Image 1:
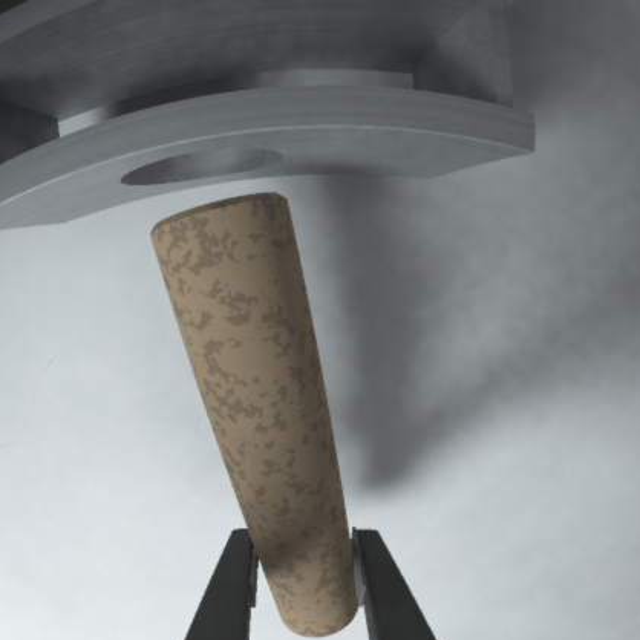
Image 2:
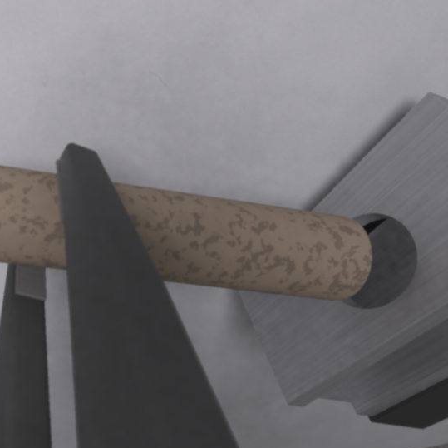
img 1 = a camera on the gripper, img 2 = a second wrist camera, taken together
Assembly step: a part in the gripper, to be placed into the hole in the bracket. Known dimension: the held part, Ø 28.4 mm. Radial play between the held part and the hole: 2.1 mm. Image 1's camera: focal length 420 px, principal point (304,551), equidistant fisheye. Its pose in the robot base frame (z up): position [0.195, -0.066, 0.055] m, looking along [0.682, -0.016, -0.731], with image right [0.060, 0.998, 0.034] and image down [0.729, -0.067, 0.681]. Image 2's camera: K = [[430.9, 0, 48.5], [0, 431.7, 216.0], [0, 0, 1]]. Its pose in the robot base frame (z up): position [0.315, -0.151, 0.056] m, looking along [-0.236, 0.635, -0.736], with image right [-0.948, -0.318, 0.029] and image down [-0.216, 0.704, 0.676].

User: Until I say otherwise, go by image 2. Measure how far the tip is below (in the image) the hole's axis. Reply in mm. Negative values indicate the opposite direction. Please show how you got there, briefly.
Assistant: Tip at (338,258), hole at (365,260)
Gap along the axis ≈ 9.7 mm
Pushed straight in, it lands at (360,263)
Its miss has a component of 4.4 px down in the image
Scale that way ≈ 2.97 px/mm
Offset = 4.4 / 2.97 = 1.5 mm
Final answer: +1.5

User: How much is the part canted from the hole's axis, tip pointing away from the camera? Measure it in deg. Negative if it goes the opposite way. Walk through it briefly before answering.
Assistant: Tip at (338,258)
50 mm back along its center line: (199,240)
If it were straight, that would be at (209,226)
The difference has a component of 7.5 px farther from the camera
At about 1.87 px/mm, that's 7.5 / 1.87 = 4.0 mm
Its back end leans asin(4.0 / 50) = 5° that way, so its tip points closer to the camera
Final answer: -5

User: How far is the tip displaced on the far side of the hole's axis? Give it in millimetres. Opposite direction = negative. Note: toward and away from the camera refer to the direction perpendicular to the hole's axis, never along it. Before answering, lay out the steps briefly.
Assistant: Image 2: tip at (338,258), hole at (365,260)
Image 1: tip at (216,207), hole at (202,167)
Let g be the gap along the axis, d the offset away from image 2's camera, and s the offset downward in image 2
s ≈ 1.5 mm
In image 2 it looks 7.1 mm out along the axis: 0.64 g + 0.77 d = 7.1
In image 1 it looks 9.5 mm out along the axis: 0.98 g + 0.13 d - 0.13 s = 9.5
Solving: g = 9.7 mm, d = 1.1 mm
Final answer: +1.1

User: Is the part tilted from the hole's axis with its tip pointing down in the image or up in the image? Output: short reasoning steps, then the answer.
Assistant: Tip at (338,258)
50 mm back along its center line: (199,240)
If it were straight, that would be at (209,226)
The difference has a component of 15.6 px down in the image
At about 3.2 px/mm, that's 15.6 / 3.2 = 4.9 mm
Its back end leans asin(4.9 / 50) = 6° that way, so its tip points up in the image
Final answer: Up
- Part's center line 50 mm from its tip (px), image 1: (269,412)
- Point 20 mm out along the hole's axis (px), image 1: (212,254)
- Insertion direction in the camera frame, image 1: [-0.06, -0.73, -0.68]
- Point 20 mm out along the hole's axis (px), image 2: (317,248)
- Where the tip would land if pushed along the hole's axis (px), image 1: (211,165)
